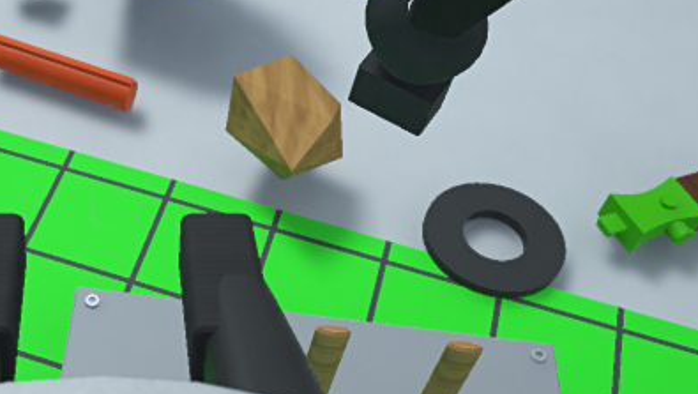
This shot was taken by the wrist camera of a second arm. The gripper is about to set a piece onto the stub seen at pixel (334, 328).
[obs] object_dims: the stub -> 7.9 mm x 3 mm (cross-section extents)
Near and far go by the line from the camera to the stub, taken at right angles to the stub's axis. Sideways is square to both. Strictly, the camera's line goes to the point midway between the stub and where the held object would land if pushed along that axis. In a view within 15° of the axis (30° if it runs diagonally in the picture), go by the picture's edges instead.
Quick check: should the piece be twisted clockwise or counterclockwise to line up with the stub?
counterclockwise
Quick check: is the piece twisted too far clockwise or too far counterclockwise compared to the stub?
clockwise
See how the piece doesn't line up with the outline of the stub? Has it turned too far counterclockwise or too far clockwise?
clockwise
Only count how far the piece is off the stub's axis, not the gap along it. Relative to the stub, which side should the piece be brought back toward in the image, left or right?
Right
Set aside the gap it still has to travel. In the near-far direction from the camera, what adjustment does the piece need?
Move it nearer the camera.
